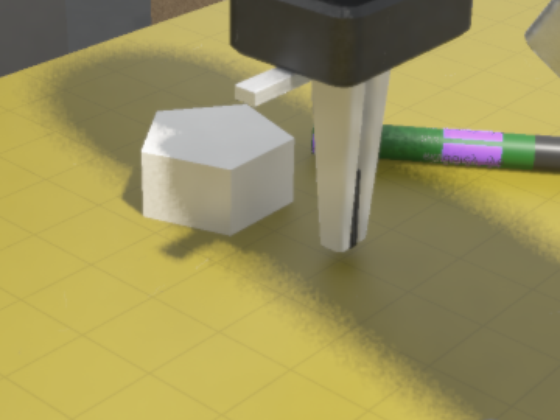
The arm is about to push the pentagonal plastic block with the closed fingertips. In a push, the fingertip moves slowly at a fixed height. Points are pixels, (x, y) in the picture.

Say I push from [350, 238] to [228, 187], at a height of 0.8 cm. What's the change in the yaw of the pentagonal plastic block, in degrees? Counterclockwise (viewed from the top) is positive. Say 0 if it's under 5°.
0
